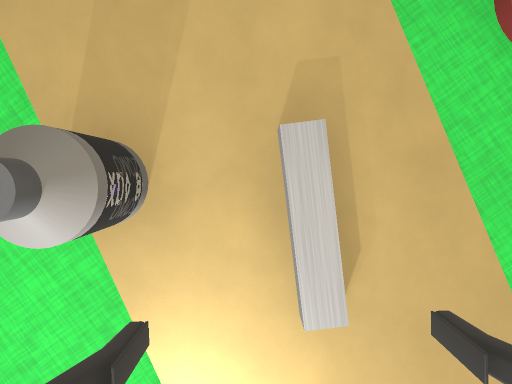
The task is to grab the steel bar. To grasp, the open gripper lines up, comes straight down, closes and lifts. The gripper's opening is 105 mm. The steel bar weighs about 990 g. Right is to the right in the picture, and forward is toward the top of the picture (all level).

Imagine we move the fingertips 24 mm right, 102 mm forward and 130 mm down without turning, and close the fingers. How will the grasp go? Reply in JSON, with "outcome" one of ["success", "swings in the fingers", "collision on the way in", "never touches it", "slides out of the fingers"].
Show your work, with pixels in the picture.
Open fingertips: [233, 111] and [384, 105]
Their height above the table: 15 mm
Way in: clear.
Between the pads: nothing. They close 5 mm to the side of it.
Answer: {"outcome": "never touches it"}

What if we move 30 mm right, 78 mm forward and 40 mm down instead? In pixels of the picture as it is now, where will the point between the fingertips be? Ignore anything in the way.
[346, 129]

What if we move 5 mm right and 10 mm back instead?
[302, 353]

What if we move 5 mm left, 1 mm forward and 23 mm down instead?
[274, 305]

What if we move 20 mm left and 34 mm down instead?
[239, 297]

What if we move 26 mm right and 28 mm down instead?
[342, 302]

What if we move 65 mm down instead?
[279, 279]
